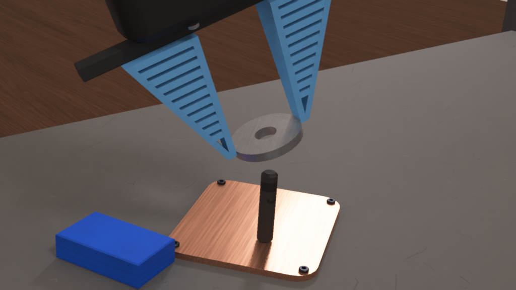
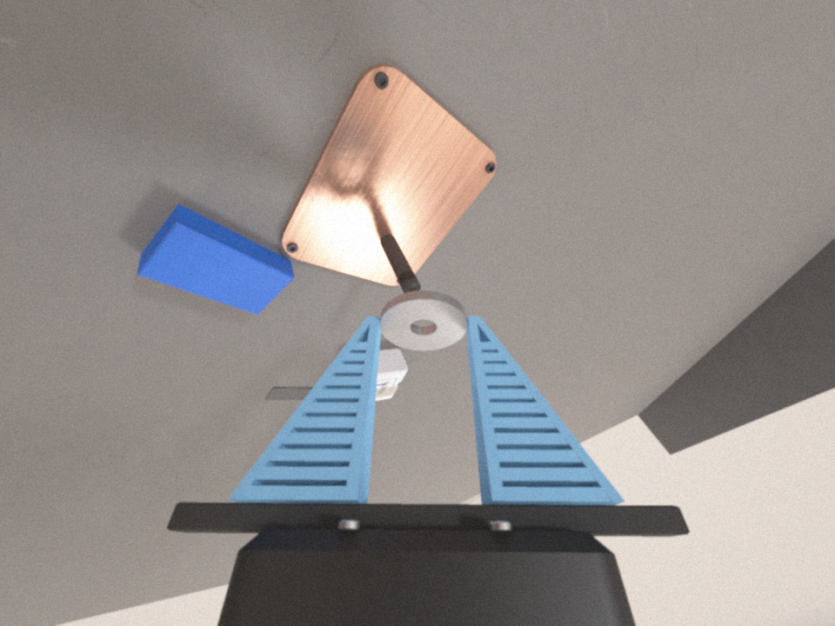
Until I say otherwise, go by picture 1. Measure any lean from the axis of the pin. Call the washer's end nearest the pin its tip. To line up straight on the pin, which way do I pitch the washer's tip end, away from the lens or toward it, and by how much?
Toward the lens, 10.0°
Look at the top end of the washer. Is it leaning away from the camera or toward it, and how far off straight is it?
Toward the camera, 10.0 degrees
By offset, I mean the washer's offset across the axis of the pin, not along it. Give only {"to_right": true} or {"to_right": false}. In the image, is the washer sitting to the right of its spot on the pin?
{"to_right": false}
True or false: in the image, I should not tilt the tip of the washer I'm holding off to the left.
False
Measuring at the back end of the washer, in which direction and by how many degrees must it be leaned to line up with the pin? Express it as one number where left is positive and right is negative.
-19.3°
